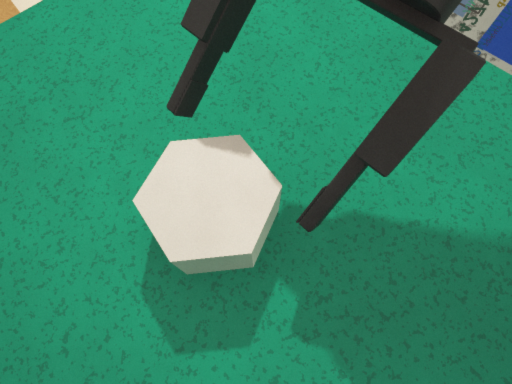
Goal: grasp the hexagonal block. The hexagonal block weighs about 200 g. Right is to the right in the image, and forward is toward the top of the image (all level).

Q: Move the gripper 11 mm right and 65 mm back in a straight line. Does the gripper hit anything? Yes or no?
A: Yes
